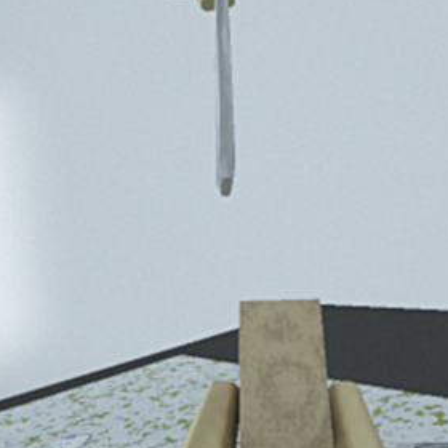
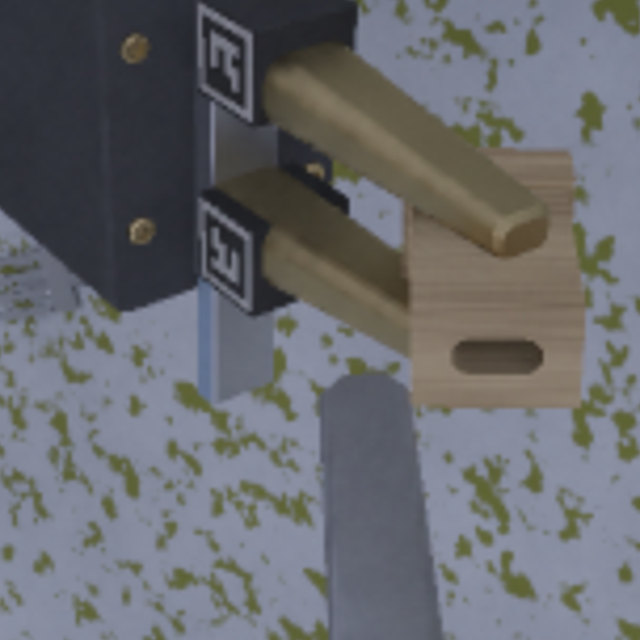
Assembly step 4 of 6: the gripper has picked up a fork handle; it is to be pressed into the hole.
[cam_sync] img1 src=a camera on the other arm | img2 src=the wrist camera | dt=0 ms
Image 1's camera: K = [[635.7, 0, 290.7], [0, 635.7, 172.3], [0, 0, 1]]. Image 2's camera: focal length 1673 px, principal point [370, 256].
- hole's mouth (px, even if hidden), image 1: [276, 323]
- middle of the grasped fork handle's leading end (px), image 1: [226, 187]
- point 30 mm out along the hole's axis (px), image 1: [271, 206]
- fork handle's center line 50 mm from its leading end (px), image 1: [222, 42]
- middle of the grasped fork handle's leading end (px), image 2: [362, 381]
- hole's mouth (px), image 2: [496, 357]
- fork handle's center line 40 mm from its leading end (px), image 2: [381, 587]
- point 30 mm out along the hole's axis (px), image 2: [506, 486]
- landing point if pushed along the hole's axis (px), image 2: [368, 287]
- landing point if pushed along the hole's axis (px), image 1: [225, 288]
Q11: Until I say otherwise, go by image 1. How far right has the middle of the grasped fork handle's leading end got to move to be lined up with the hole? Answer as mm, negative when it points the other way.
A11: 10.1
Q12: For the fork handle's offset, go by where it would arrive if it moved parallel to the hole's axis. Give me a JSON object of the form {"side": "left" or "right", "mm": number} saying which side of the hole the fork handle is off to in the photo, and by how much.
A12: {"side": "left", "mm": 10.1}
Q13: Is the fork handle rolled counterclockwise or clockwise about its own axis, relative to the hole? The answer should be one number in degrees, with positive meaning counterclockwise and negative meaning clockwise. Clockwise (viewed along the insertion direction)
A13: 5
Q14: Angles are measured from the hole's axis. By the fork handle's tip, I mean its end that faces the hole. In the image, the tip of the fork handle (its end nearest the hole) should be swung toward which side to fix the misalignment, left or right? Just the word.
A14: left
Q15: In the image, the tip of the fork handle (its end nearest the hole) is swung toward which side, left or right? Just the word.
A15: right
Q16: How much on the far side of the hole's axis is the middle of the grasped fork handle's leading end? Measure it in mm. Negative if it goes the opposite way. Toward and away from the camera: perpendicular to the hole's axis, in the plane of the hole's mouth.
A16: -17.4
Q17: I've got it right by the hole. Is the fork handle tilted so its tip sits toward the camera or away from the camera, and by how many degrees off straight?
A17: Tip toward the camera, 4°
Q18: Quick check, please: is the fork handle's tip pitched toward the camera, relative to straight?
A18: Yes
